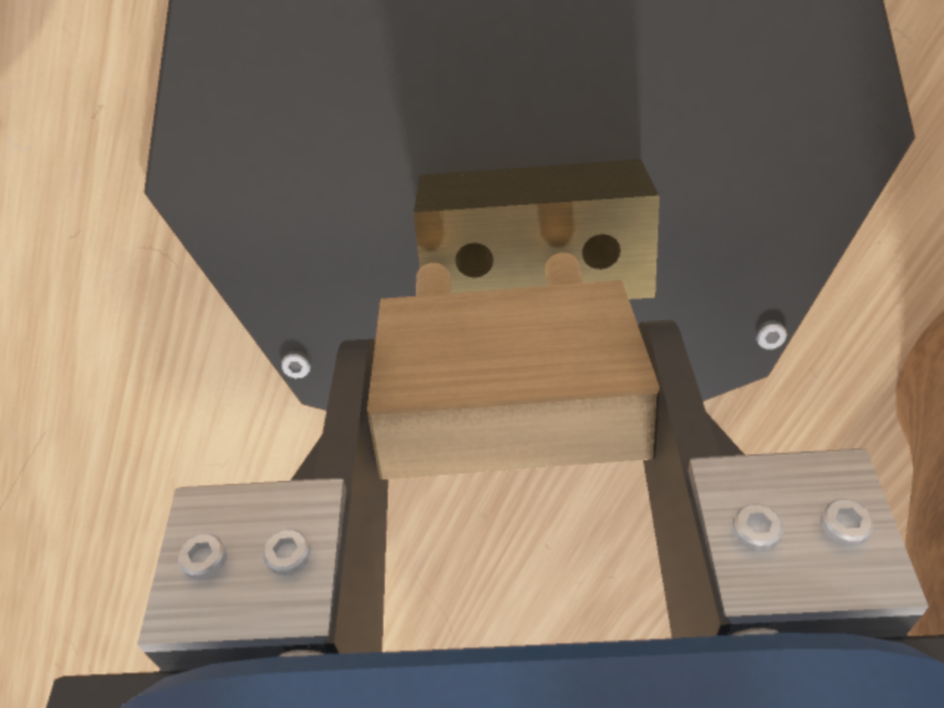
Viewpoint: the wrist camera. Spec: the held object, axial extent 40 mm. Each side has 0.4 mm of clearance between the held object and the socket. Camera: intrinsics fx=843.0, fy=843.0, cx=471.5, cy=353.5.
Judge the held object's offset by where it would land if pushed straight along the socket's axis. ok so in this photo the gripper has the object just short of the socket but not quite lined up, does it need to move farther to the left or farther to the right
farther to the right
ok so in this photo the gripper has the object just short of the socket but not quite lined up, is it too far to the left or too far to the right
too far to the left
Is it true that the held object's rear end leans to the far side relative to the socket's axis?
yes
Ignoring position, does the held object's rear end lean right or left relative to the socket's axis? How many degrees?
right, 1°
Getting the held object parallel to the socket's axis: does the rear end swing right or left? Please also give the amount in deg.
left, 1°
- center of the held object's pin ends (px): x=497, y=271
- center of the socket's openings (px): x=537, y=256
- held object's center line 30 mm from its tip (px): x=509, y=387
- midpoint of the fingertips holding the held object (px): x=507, y=351
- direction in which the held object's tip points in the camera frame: [-0.03, -0.57, 0.82]
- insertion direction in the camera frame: [0.00, -0.53, 0.85]
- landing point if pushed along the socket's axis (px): x=497, y=263
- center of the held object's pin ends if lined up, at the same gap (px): x=538, y=263
